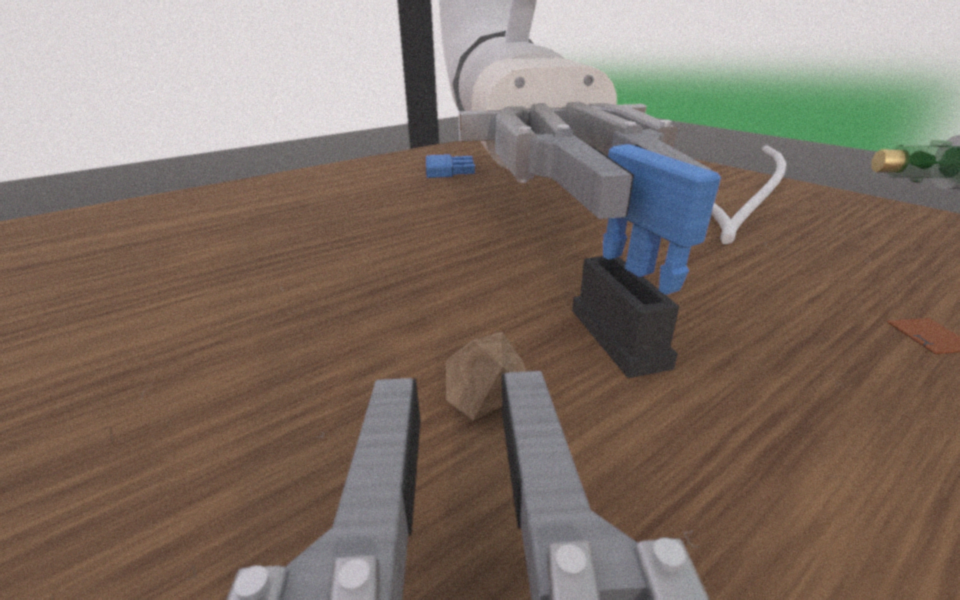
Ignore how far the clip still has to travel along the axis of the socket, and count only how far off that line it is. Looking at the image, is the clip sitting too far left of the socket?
No

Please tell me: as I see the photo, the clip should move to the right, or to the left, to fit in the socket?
To the left

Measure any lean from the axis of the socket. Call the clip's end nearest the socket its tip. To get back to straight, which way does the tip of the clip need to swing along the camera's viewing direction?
Toward the camera

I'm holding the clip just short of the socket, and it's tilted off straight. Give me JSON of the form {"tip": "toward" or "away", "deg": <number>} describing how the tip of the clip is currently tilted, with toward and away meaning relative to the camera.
{"tip": "away", "deg": 2}

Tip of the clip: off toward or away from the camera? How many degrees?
Away, 2°

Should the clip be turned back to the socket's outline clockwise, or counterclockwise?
clockwise

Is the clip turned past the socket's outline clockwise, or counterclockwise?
counterclockwise

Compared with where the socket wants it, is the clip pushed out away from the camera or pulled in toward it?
Pulled in

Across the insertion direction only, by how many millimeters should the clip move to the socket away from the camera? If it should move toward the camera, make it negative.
+5 mm

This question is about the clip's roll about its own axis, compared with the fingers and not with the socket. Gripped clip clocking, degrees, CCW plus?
+17°

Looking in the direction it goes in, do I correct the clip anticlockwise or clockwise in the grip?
clockwise

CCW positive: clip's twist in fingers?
+17°
